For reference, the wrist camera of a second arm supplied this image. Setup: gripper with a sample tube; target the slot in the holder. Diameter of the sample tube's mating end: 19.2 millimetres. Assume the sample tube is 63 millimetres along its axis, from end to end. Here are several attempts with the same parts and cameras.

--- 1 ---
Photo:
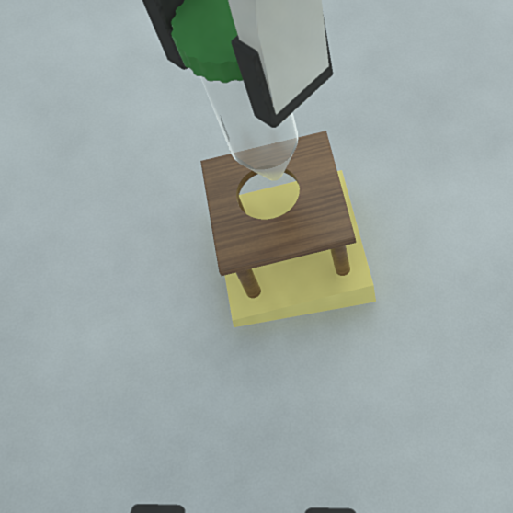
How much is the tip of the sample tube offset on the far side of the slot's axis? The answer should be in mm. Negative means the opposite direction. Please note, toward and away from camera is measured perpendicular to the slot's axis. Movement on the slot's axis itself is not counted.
-2
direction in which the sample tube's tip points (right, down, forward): [0.06, 0.43, 0.90]

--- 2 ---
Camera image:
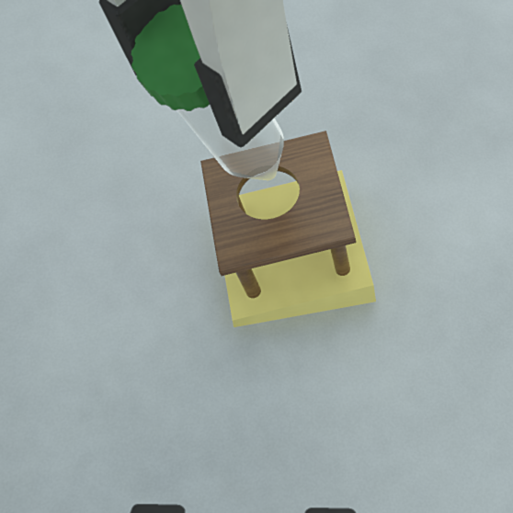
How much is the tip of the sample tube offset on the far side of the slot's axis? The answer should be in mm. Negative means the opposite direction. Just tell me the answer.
-1
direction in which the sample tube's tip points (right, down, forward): [0.18, 0.32, 0.93]

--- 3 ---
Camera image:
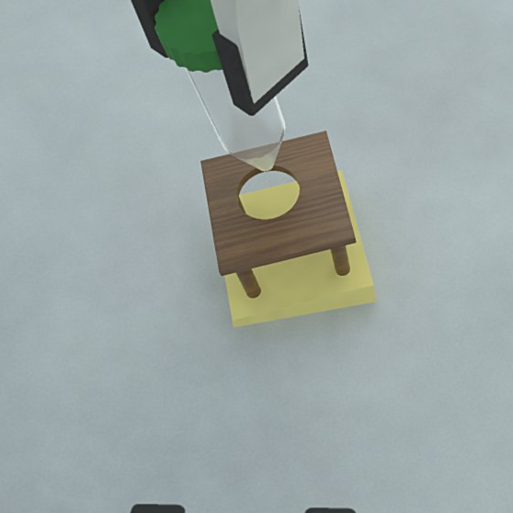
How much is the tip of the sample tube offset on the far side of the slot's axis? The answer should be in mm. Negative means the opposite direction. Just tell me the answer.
+6
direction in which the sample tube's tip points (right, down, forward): [0.11, 0.44, 0.89]
